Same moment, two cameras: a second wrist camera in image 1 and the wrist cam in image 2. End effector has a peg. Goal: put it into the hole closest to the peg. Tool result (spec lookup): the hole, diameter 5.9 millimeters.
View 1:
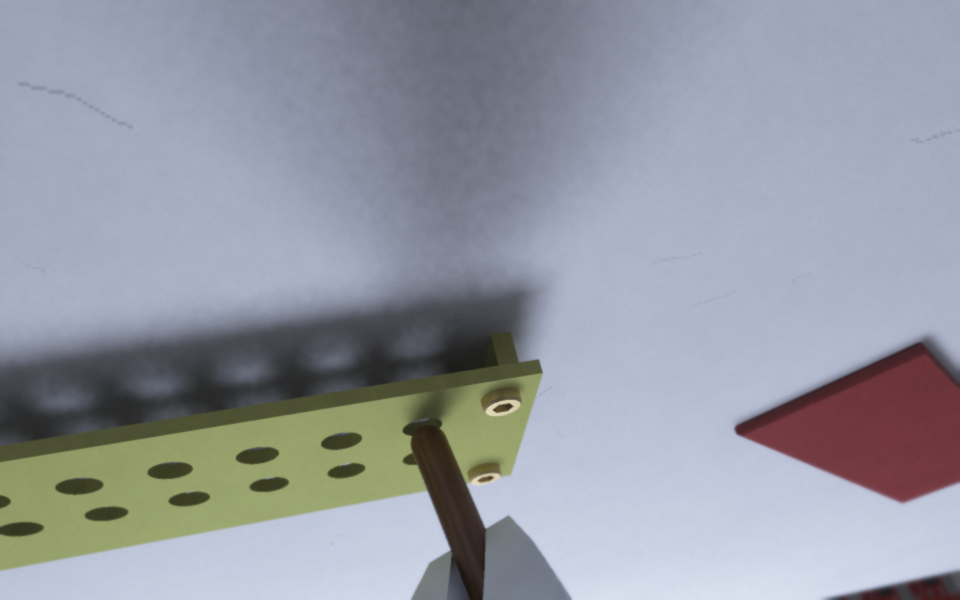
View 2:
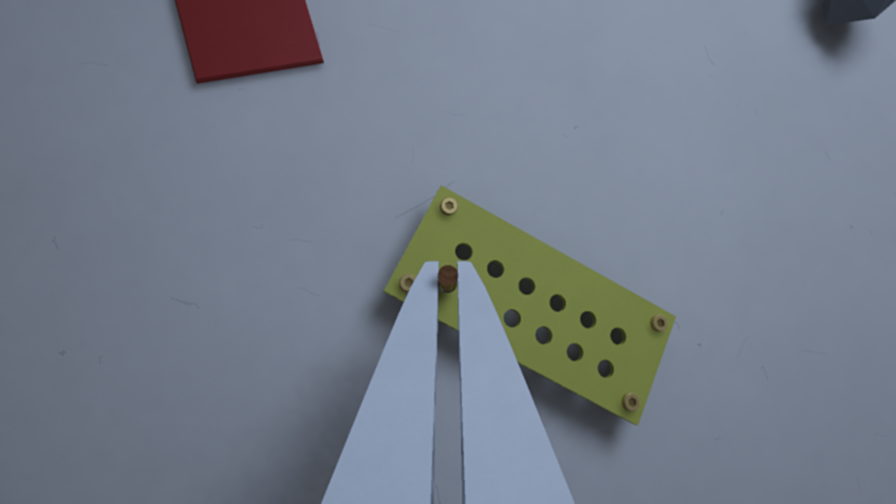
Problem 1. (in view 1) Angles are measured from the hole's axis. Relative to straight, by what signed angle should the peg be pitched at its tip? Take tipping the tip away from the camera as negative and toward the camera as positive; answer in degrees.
+8.9°

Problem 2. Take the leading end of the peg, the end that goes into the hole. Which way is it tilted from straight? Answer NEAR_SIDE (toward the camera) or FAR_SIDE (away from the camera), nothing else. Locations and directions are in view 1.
FAR_SIDE

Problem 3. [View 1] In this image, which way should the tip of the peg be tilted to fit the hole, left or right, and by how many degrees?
Right, 9.5 degrees

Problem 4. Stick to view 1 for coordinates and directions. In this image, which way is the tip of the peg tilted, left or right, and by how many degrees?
Left, 9.5 degrees
